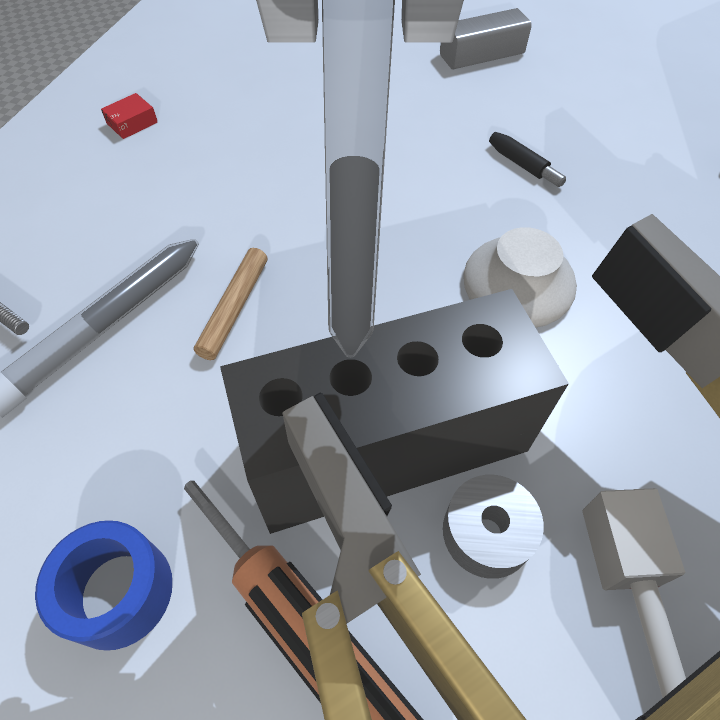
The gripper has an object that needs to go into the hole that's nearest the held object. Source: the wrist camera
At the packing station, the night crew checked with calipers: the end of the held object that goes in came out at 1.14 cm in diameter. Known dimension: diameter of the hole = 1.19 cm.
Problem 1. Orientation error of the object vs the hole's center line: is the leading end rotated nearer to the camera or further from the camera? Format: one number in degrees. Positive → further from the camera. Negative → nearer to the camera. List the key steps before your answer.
If it were straight, the object would be seen about 33° from end-on
It's seen about 41° from end-on
Its upper end leans 41 - 33 = 8° further from the camera, so its leading end points nearer to the camera
Answer: -8
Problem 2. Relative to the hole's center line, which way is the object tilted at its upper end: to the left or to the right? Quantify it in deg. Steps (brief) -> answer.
Leading end at (350, 353)
50 mm back along its center line: (354, 187)
If it were straight, that would be at (348, 210)
The difference has a component of 6.3 px to the right
At about 5.14 px/mm, that's 6.3 / 5.14 = 1.2 mm
Its upper end leans asin(1.2 / 50) = 1° that way, so its leading end points to the left
Answer: Right, 1°
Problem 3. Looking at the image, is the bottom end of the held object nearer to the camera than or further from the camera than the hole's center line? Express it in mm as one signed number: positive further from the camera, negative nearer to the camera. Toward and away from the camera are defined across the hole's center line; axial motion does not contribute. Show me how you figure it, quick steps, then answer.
Leading end at (350, 353), hole at (350, 377)
Gap along the axis ≈ 12.1 mm
Pushed straight in, it lands at (350, 377)
Its miss has a component of 0.0 px further from the camera
Scale that way ≈ 3.07 px/mm
Offset = 0.0 / 3.07 = 0.0 mm
Answer: 0.0
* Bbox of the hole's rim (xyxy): [329, 359, 371, 395]
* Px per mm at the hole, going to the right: 3.6
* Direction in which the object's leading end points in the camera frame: [-0.03, 0.65, 0.76]
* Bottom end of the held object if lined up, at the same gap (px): (350, 353)
